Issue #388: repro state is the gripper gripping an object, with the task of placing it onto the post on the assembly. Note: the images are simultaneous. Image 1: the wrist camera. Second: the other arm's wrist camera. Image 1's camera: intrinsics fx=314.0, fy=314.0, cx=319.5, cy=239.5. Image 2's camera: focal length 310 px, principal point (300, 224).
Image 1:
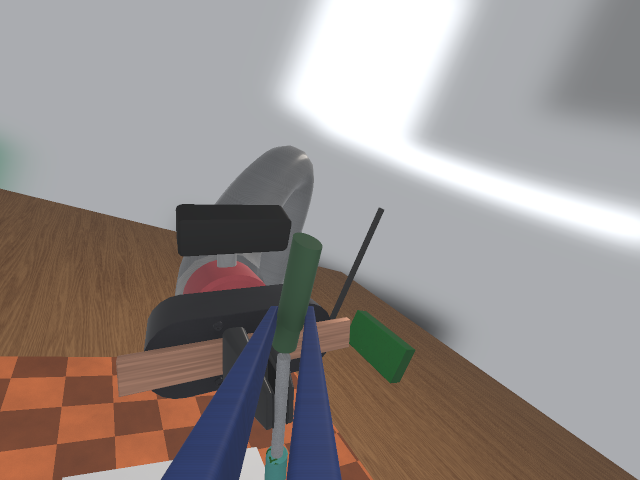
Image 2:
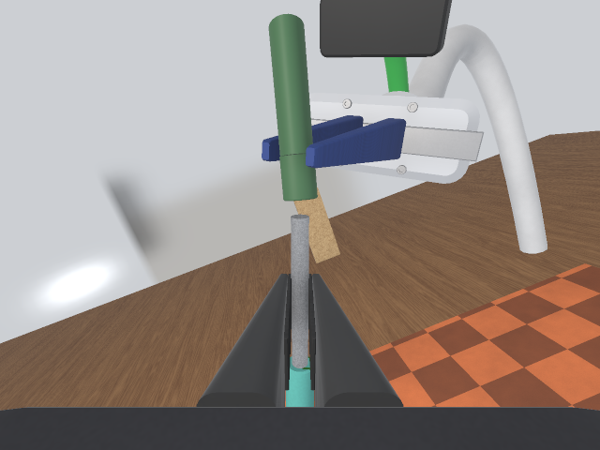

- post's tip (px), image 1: (283, 356)
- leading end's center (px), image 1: (284, 345)
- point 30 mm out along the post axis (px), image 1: (288, 286)
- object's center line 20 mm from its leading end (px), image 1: (293, 302)
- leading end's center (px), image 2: (300, 199)
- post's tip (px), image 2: (299, 216)
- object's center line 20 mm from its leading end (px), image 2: (294, 126)
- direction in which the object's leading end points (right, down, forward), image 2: [0.08, 0.99, 0.15]
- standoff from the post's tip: 5.0 mm
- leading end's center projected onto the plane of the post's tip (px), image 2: (300, 216)
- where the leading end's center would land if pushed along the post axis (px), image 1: (283, 356)
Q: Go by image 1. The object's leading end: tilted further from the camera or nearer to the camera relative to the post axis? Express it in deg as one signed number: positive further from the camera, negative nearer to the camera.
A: +4.5
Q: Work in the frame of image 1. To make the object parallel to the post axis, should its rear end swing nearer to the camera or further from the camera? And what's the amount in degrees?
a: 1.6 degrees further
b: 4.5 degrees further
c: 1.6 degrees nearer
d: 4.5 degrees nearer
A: b
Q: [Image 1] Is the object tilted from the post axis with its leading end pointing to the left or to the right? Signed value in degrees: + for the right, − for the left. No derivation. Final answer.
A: -6.9
